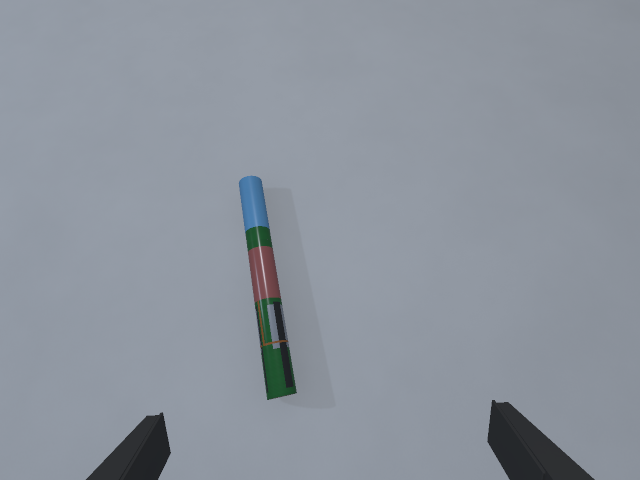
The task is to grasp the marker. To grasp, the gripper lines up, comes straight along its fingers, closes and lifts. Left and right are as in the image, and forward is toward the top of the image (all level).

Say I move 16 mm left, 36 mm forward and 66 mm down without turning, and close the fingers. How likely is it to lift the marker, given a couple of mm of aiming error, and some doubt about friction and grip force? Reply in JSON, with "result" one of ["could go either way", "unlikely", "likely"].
{"result": "could go either way"}

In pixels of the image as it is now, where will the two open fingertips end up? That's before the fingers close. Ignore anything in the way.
[204, 343] and [391, 336]

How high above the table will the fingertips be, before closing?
17 mm

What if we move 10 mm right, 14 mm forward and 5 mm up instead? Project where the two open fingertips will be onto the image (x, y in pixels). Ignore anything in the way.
[199, 385] and [516, 373]

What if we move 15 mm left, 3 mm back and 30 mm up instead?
[41, 460] and [483, 444]

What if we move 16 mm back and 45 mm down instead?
[206, 464] and [449, 455]
